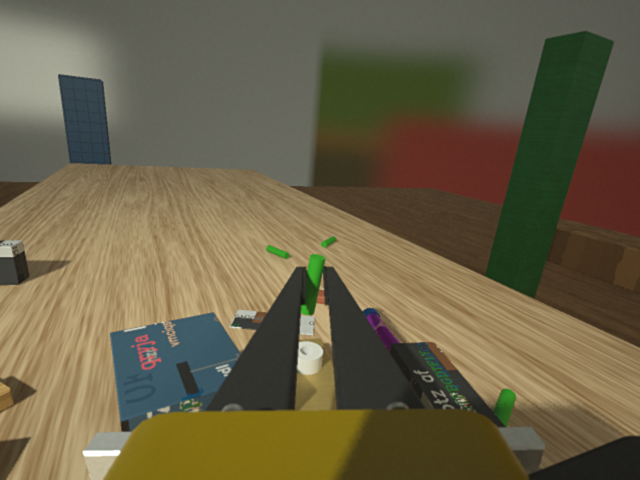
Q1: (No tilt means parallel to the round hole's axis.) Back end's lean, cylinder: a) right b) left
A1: a
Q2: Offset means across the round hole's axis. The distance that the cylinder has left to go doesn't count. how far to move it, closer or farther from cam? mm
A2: farther, 2.8 mm
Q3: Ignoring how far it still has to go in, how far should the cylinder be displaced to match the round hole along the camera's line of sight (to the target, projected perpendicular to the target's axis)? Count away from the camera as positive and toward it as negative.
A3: +2.8 mm
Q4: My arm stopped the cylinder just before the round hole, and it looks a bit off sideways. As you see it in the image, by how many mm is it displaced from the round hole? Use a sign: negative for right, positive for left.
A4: +2.2 mm
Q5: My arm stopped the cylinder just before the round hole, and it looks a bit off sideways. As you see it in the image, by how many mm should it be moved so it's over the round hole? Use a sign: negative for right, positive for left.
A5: -2.2 mm
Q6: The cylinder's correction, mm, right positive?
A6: 2.2 mm
